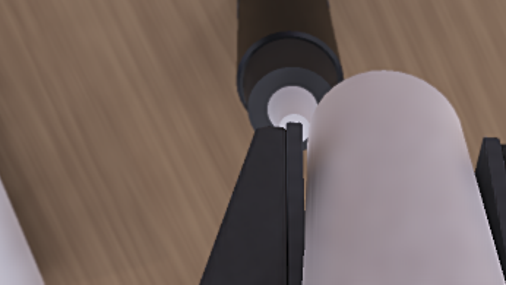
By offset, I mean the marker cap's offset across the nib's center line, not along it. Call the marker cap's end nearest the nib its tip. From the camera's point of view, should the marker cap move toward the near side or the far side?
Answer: Toward the far side.
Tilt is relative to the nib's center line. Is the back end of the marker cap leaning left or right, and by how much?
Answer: Left, 4°
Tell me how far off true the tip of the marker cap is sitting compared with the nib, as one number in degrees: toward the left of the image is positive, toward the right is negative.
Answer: -4°
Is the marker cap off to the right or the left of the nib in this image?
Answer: The right
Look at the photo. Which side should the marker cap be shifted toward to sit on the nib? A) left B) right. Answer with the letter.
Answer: A
